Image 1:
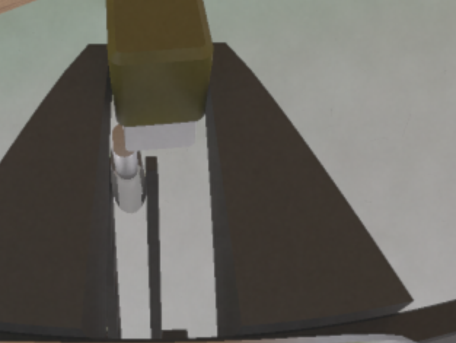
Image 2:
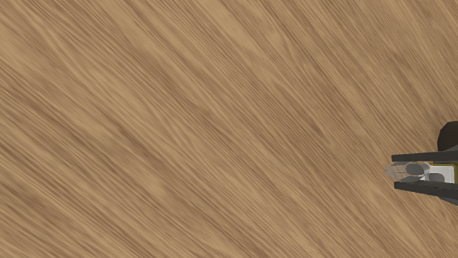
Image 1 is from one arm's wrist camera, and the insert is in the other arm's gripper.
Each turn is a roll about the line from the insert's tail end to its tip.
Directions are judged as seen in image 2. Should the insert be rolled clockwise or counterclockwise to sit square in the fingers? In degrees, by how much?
4° counterclockwise

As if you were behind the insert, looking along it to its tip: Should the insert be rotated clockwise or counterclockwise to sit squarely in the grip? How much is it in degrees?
4° counterclockwise

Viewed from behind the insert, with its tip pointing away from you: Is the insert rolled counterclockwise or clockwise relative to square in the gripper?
Clockwise

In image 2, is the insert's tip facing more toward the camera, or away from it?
Away
